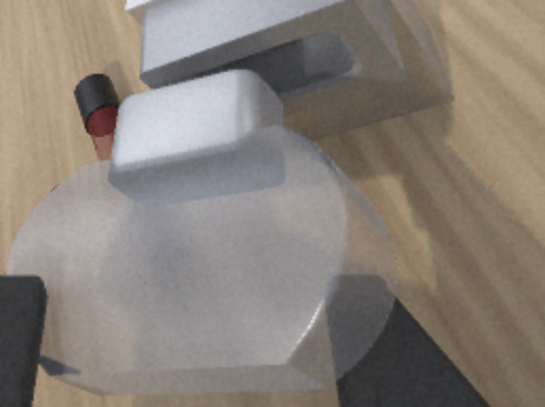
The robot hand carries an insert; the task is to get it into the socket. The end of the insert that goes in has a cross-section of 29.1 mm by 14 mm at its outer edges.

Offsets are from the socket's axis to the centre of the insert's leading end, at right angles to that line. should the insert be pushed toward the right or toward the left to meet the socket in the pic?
toward the right
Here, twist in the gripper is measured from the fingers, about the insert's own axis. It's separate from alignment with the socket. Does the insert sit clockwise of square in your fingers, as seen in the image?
No
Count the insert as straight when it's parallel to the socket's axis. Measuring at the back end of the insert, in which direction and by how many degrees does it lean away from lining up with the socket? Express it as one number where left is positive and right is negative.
+4°
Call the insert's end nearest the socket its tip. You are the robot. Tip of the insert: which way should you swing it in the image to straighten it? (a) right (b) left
b
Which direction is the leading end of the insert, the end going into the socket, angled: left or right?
right
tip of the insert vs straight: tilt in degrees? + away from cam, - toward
-2°
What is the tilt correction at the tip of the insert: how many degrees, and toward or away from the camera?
2° away from the camera
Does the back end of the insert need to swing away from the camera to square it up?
No
